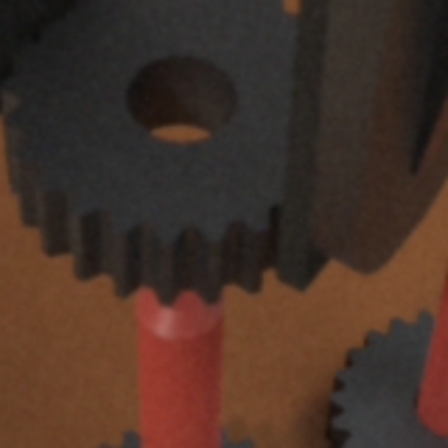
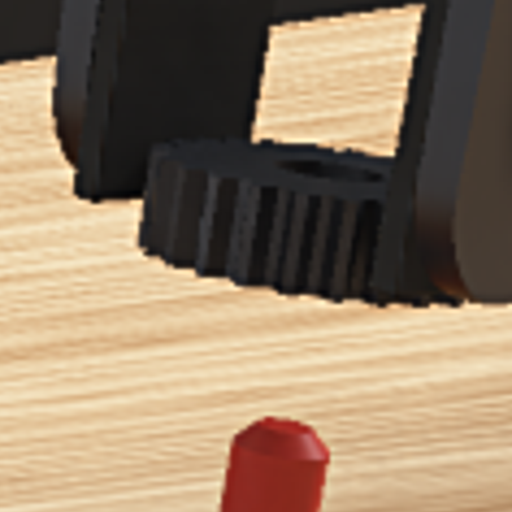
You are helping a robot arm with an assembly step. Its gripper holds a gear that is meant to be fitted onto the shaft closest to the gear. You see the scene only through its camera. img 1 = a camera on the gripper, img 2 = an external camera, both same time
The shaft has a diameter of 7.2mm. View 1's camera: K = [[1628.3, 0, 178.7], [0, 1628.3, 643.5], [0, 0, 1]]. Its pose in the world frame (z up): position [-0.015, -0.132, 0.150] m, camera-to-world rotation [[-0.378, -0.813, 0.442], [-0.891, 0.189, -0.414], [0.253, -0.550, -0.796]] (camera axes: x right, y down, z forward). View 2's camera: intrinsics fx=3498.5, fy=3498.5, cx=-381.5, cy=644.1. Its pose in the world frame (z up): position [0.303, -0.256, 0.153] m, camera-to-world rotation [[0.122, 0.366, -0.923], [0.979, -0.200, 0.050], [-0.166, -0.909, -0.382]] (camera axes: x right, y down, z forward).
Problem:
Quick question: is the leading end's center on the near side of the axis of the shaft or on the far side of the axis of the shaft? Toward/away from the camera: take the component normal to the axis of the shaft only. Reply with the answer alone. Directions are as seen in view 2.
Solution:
near side
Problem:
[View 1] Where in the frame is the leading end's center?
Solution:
(179, 166)
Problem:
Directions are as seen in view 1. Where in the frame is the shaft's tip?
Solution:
(180, 291)
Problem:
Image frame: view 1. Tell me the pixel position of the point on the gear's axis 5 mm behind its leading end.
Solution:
(181, 118)
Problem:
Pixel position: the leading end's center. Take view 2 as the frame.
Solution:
(313, 267)
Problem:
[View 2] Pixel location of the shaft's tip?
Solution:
(285, 425)
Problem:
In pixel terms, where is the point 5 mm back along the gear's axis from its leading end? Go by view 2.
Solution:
(325, 198)
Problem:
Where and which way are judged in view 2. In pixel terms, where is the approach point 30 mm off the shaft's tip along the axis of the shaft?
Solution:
(360, 18)
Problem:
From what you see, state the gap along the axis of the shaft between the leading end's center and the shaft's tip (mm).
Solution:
12.2 mm
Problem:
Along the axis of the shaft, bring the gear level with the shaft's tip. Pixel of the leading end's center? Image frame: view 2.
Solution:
(283, 431)
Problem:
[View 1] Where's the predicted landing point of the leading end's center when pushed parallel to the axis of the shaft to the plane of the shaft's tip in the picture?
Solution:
(179, 274)
